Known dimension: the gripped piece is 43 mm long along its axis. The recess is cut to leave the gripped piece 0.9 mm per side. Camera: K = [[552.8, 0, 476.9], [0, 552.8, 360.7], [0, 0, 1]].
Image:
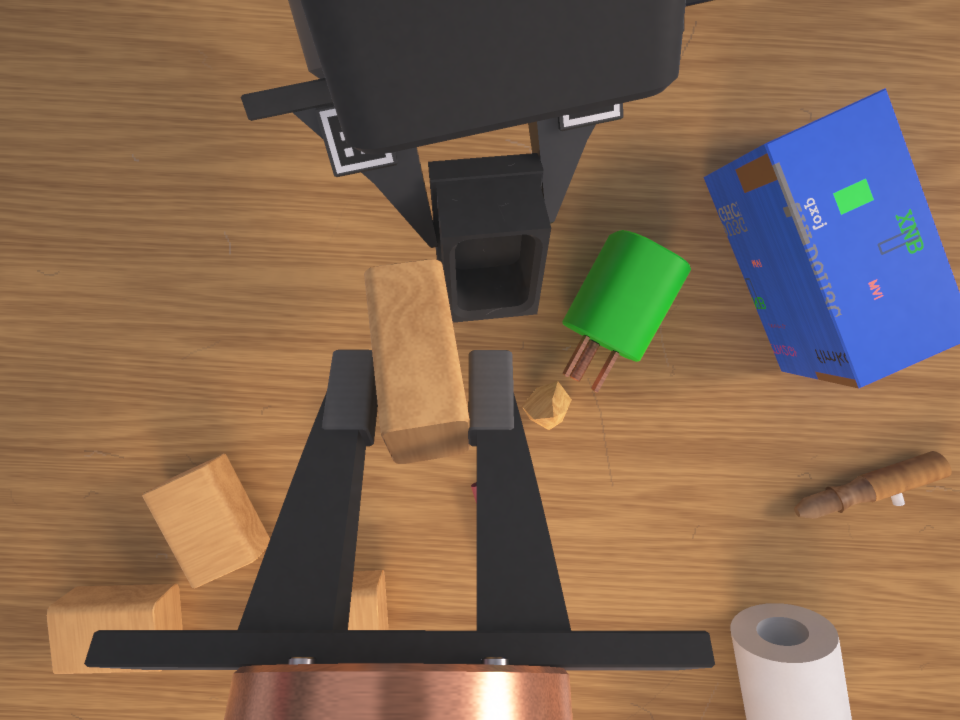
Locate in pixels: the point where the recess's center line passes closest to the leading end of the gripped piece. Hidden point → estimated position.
(496, 290)
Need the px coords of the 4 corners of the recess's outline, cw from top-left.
(455, 245), (538, 237), (528, 309), (458, 316)
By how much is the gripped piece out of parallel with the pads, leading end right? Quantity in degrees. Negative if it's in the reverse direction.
-10
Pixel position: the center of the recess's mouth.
(494, 280)
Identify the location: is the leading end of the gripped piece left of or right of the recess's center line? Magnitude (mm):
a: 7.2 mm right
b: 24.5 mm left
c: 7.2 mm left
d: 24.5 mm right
b
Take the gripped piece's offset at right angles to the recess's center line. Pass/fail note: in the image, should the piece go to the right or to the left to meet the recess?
To the right
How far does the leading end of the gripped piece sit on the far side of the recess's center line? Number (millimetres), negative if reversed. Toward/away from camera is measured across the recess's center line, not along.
-3.7
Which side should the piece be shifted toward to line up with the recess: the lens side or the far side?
the far side
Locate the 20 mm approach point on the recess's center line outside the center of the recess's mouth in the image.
(505, 339)
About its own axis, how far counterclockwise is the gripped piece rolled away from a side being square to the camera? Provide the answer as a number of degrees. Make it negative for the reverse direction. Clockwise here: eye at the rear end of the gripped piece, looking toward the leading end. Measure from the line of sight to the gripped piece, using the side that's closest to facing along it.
1
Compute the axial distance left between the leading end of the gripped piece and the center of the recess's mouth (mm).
3.7 mm
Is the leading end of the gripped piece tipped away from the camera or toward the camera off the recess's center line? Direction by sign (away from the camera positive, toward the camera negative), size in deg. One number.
-6
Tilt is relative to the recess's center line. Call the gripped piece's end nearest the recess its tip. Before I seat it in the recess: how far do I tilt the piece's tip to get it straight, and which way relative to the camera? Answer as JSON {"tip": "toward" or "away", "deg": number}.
{"tip": "away", "deg": 6}
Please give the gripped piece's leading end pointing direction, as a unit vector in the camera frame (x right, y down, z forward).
[-0.17, -0.90, 0.40]
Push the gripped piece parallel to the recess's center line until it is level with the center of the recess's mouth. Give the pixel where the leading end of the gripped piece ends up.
(406, 282)
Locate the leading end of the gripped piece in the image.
(407, 293)
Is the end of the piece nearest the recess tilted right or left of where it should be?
left
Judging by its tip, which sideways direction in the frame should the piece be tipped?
Right
